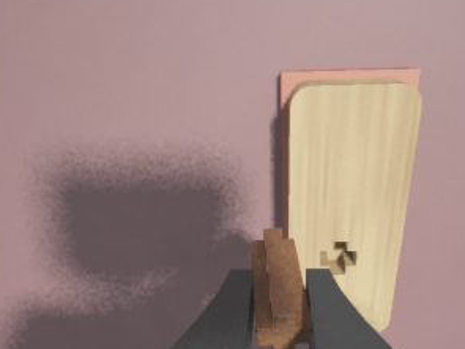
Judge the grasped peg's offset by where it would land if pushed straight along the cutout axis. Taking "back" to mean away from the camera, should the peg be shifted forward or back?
back
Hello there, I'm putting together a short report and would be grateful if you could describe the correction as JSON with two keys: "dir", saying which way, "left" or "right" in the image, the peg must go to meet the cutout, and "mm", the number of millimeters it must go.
{"dir": "right", "mm": 17.8}
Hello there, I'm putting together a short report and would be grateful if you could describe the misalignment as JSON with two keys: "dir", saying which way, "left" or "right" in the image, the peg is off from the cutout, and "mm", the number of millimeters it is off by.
{"dir": "left", "mm": 17.8}
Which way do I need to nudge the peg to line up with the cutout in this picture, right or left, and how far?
Right, 17.8 mm
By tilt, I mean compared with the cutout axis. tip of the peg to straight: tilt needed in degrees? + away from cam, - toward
+6°
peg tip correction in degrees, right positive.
4
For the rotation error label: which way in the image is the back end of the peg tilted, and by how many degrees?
Right, 4°
